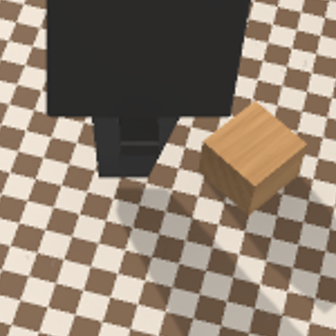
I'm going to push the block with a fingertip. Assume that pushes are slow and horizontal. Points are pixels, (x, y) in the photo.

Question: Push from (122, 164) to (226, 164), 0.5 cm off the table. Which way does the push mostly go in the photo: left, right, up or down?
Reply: right

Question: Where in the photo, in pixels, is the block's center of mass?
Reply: (252, 158)

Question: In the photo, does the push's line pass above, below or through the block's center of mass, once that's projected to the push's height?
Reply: Through it

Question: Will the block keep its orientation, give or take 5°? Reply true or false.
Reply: true
